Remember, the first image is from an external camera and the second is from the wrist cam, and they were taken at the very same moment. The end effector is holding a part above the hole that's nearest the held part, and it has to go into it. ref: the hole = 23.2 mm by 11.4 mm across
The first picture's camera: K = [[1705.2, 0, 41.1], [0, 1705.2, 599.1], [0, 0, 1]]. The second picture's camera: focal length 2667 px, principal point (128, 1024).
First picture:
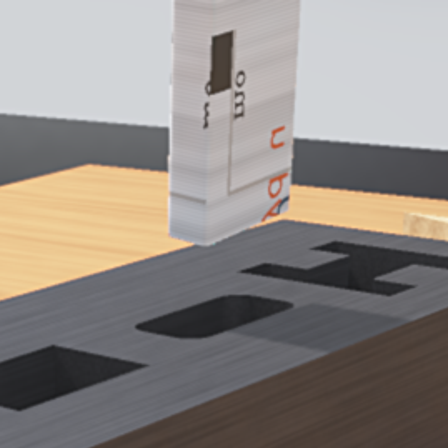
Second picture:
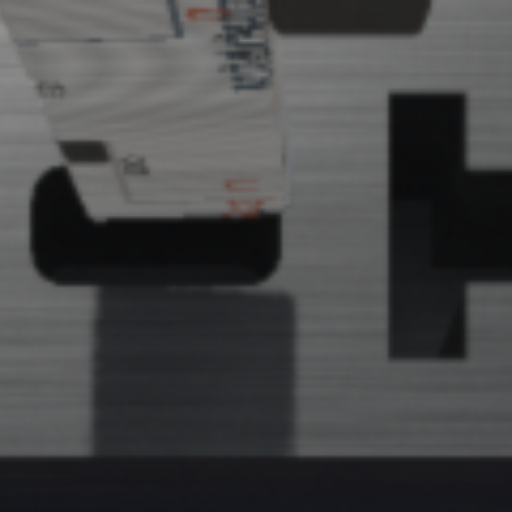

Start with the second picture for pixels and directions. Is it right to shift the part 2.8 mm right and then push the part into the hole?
Not yet. That move goes the wrong way. Swing the part's back end 5° right and 6° to the far side, pivoting on its tip. Shift the part 2.8 mm left. Then push it straight in.
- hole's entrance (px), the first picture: (215, 315)
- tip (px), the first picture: (229, 222)
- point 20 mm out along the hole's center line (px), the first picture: (217, 157)
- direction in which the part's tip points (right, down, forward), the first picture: [0.02, 0.85, 0.52]
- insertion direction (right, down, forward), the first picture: [0.03, 0.92, 0.40]
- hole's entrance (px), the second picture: (156, 225)
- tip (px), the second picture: (189, 180)
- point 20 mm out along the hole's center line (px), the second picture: (158, 145)
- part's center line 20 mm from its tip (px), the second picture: (171, 116)
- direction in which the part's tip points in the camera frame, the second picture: [0.09, -0.06, 0.99]
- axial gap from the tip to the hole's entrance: 11.4 mm
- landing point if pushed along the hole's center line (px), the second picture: (186, 224)
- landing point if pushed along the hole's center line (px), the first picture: (228, 311)
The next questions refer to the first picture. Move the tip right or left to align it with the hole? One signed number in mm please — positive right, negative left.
-1.6
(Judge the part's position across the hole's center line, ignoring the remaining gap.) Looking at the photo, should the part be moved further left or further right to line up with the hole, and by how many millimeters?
Further left, 1.6 mm
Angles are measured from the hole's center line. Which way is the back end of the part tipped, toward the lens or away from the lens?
Toward the lens
